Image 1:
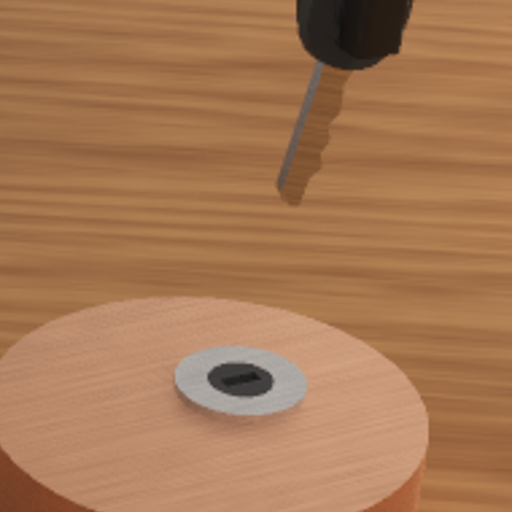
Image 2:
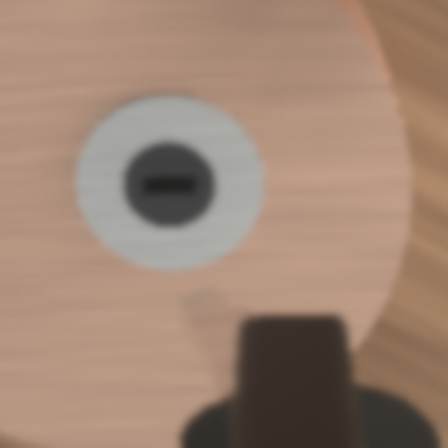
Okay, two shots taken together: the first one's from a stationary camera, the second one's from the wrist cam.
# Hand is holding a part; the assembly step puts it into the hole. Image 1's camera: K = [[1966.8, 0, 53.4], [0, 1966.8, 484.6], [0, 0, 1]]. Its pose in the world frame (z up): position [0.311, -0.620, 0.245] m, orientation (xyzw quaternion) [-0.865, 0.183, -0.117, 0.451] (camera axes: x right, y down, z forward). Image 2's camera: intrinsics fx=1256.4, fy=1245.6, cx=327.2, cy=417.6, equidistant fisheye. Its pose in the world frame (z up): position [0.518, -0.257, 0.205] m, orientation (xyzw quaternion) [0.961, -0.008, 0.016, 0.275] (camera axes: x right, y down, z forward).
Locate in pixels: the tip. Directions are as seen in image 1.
(290, 203)
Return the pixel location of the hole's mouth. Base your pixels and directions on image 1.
(240, 379)
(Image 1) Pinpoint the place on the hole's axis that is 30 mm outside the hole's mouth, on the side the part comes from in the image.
(254, 250)
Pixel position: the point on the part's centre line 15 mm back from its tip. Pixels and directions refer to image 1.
(314, 131)
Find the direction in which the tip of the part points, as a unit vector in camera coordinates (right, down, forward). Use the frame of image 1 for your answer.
[-0.27, 0.88, 0.39]
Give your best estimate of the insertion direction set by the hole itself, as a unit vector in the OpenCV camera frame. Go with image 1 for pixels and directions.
[-0.04, 0.82, 0.57]
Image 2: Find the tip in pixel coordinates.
(206, 298)
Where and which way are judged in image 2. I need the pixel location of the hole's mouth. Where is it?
(169, 185)
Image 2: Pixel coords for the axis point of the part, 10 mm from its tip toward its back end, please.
(227, 331)
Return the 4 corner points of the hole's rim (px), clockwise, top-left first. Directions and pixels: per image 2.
(140, 176), (196, 175), (197, 194), (141, 196)
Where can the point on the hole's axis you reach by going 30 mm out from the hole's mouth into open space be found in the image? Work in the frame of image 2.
(150, 272)
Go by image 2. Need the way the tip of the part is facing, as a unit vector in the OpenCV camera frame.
[-0.32, -0.44, 0.84]
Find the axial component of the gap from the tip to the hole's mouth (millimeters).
38.9
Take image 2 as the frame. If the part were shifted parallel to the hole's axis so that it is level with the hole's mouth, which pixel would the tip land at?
(220, 181)
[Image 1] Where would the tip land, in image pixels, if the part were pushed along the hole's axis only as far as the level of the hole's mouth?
(270, 371)
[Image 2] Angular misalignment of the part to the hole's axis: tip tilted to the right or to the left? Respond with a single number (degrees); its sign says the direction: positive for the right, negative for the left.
-15
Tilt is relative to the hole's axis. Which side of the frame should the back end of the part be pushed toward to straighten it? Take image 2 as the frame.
Left
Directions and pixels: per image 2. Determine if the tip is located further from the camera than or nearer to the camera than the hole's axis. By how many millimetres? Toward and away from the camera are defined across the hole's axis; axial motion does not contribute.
1.9 mm nearer
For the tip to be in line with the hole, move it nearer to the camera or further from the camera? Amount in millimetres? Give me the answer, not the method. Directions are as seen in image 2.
1.9 mm further
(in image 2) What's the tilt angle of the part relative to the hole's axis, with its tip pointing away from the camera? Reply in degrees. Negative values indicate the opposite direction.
7
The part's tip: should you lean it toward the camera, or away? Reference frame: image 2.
toward
